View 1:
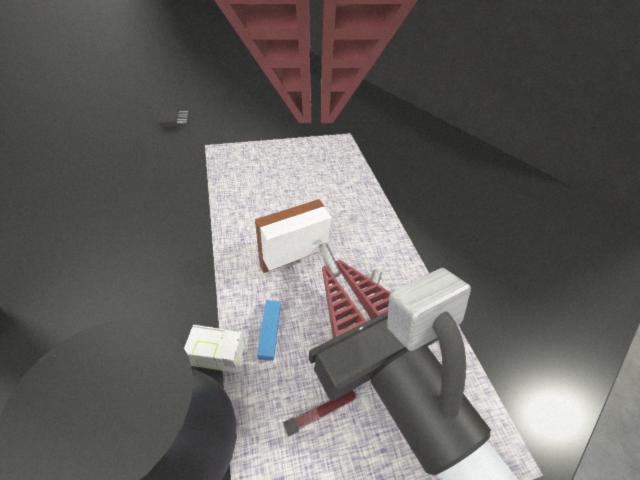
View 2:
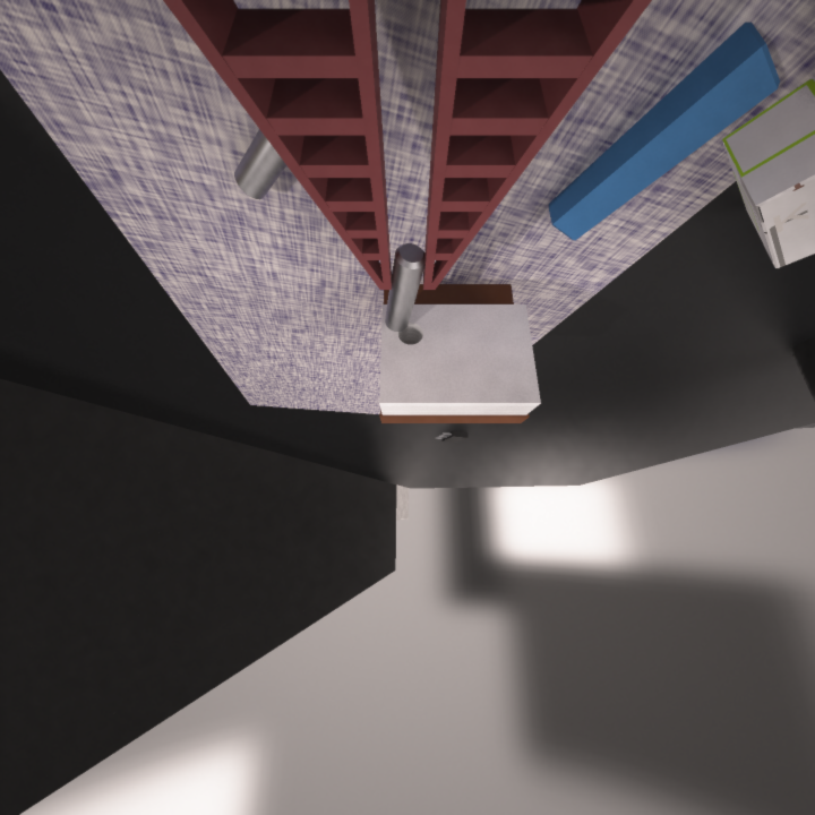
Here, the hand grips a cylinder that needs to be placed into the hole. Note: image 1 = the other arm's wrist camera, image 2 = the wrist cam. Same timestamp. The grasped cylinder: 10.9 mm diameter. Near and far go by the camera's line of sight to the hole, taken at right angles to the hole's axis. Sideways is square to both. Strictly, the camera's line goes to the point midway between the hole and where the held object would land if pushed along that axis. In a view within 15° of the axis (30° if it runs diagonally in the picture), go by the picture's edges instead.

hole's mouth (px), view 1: [317, 243]
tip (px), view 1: [322, 245]
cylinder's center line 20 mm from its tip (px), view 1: [328, 259]
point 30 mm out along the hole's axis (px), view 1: [331, 264]
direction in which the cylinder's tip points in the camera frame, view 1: [-0.33, -0.74, 0.58]
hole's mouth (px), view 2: [410, 333]
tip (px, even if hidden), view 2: [396, 323]
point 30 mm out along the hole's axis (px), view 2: [411, 288]
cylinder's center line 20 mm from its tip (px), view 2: [402, 294]
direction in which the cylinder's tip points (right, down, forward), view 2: [-0.16, 0.31, 0.94]
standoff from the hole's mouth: 0.8 mm
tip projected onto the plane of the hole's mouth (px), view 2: [396, 324]
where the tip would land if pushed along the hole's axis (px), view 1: [322, 244]
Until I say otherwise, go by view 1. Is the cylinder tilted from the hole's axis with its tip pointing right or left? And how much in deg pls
right, 8°
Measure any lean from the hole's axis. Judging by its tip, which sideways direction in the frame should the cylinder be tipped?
Left
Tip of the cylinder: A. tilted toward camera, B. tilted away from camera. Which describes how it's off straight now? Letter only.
B
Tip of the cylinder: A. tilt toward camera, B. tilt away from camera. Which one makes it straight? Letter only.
A
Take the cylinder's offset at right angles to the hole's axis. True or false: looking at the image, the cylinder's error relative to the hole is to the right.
True
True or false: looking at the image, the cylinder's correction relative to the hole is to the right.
False
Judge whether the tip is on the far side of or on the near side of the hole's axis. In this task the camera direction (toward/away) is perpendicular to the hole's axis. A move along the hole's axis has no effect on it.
far side
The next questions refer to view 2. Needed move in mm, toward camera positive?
5.2 mm
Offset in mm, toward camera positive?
-5.2 mm
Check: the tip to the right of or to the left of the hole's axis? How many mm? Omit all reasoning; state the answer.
left, 6.5 mm
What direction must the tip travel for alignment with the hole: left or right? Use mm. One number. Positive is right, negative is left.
+6.5
